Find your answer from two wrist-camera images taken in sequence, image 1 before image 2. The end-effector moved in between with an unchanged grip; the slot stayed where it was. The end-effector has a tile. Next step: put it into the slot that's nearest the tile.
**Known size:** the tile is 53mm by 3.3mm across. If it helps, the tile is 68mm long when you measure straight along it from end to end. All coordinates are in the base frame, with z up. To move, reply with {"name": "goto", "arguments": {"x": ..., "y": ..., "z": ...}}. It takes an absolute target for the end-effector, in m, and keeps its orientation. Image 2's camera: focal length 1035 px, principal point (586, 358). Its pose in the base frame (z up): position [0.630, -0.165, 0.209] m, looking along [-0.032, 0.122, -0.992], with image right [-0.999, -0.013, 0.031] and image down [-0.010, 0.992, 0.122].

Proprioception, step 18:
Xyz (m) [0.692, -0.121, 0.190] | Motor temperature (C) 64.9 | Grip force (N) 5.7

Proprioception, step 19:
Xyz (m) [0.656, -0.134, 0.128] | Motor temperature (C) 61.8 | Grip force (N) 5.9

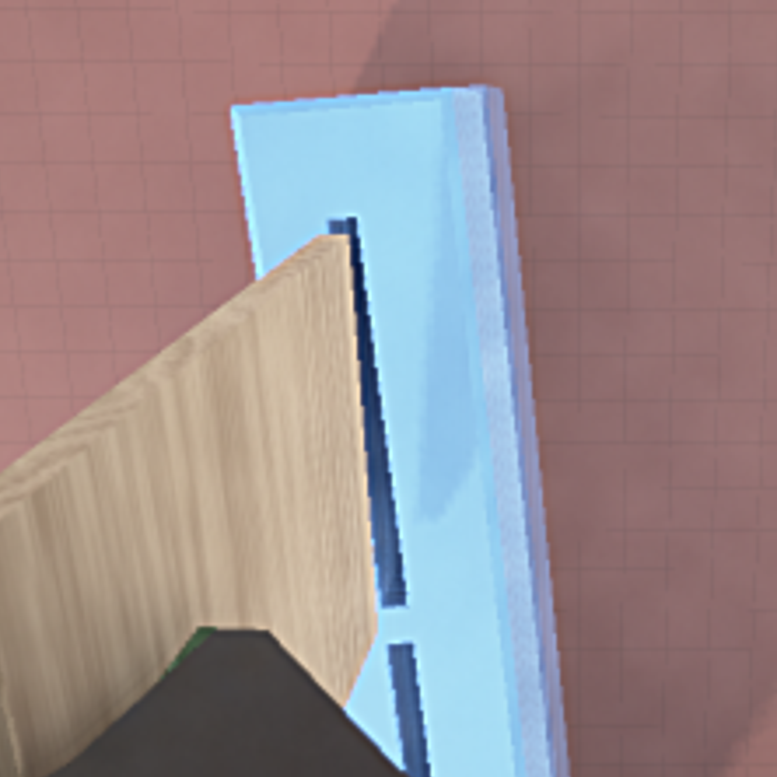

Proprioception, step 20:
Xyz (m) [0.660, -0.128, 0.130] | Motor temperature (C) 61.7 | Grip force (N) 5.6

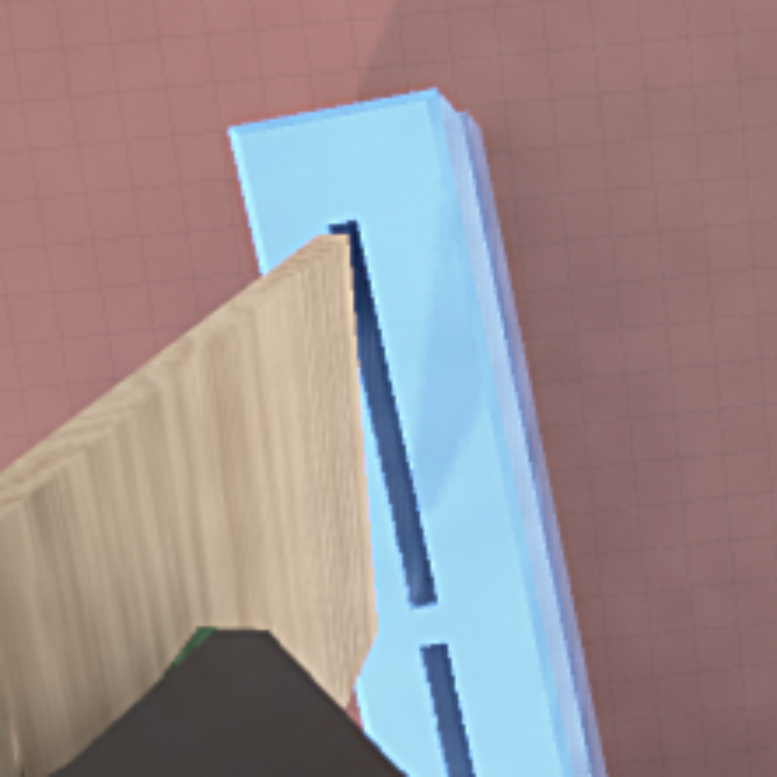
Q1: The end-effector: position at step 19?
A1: [0.656, -0.134, 0.128]
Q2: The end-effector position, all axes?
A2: [0.660, -0.128, 0.130]
